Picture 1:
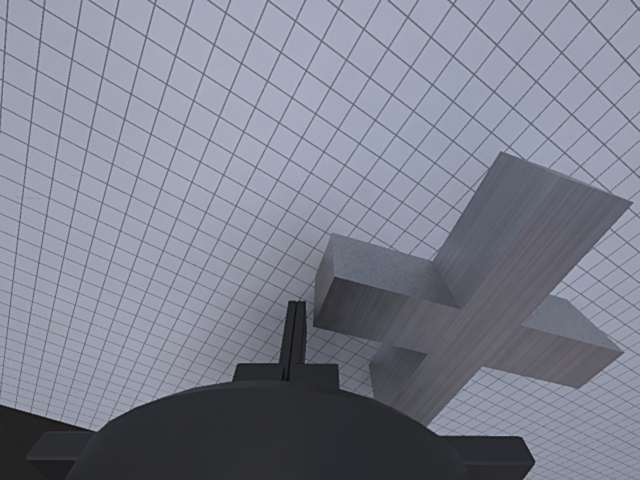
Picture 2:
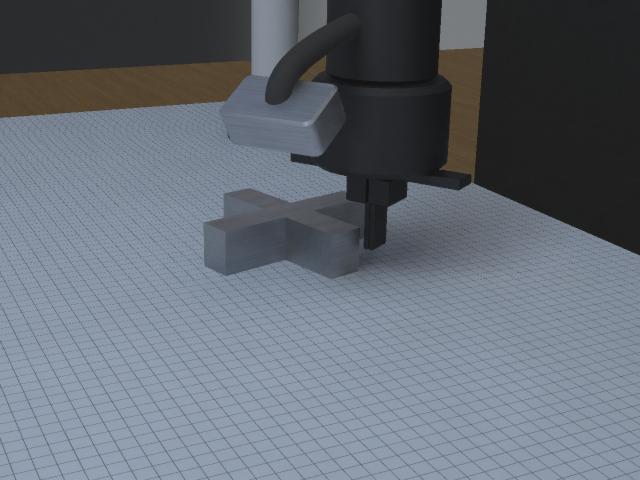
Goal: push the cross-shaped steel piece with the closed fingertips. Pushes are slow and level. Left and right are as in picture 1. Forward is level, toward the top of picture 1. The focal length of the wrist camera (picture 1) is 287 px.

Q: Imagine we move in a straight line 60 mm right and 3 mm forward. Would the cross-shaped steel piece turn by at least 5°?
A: Yes

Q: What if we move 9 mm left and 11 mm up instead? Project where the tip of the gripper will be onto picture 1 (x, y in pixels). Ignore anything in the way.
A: (272, 337)

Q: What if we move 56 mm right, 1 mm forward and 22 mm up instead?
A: (460, 363)

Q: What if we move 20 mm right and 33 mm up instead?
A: (356, 395)

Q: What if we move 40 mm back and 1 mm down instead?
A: (301, 377)

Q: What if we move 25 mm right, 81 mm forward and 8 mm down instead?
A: (377, 88)
